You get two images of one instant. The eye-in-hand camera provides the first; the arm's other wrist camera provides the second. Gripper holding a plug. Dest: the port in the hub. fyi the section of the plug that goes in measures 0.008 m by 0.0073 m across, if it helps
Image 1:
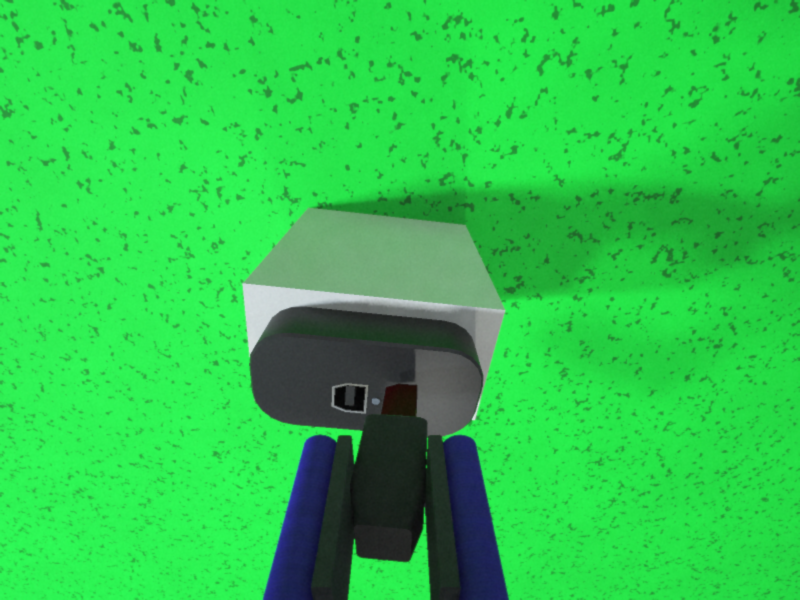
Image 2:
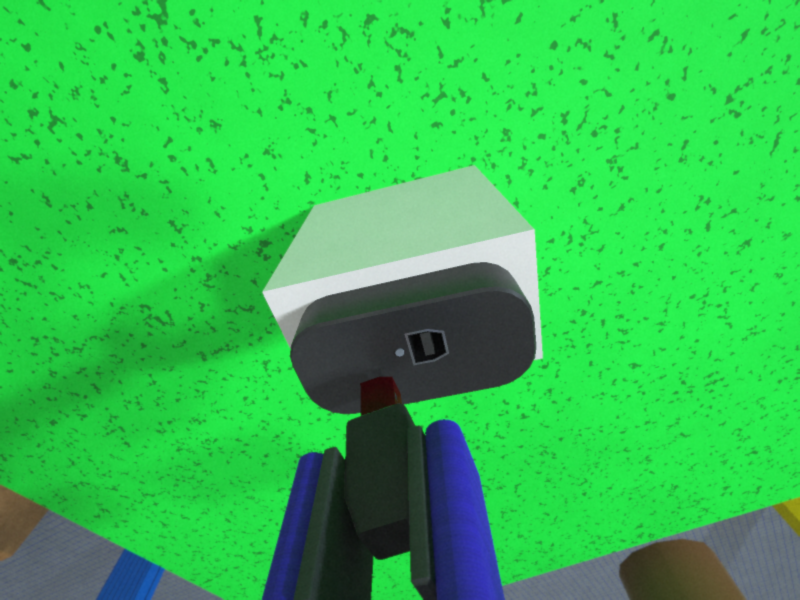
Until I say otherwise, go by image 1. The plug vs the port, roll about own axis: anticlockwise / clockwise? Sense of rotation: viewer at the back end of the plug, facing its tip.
Anticlockwise
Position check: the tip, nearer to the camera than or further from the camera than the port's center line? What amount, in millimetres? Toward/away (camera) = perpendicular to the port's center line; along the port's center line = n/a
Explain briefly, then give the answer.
Image 1: tip at (401, 396), port at (349, 398)
Image 2: tip at (381, 389), port at (427, 346)
Let g be the gap along the axis, d the offset away from image 1's camera, and s the offset to the right in image 1
s ≈ 12.5 mm
In image 1 it looks -2.2 mm out along the axis: 0.69 g + 0.72 d - 0.07 s = -2.2
In image 2 it looks 8.5 mm out along the axis: 0.61 g - 0.79 d + 0.08 s = 8.5
Solving: g = 4.4 mm, d = -6.1 mm
=> 6.1 mm nearer
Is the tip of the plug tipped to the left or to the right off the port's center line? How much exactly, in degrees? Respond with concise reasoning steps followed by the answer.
Tip at (401, 396)
30 mm back along its center line: (385, 521)
If it were straight, that would be at (400, 523)
The difference has a component of 14.7 px to the left
At about 6.07 px/mm, that's 14.7 / 6.07 = 2.4 mm
Its back end leans asin(2.4 / 30) = 5° that way, so its tip points to the right
=> 5° right
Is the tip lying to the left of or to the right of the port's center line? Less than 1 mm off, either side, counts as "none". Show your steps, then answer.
Tip at (401, 396), port at (349, 398)
Gap along the axis ≈ 4.4 mm
Pushed straight in, it lands at (401, 383)
Its miss has a component of 50.7 px to the right
Scale that way ≈ 4.04 px/mm
Offset = 50.7 / 4.04 = 12.5 mm
=> Right
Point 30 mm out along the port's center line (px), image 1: (328, 514)
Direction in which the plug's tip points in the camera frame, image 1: [0.09, -0.46, 0.88]
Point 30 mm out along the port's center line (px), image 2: (442, 459)
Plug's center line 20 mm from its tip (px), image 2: (387, 464)
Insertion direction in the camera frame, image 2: [-0.02, -0.51, 0.86]
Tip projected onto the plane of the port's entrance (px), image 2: (382, 376)
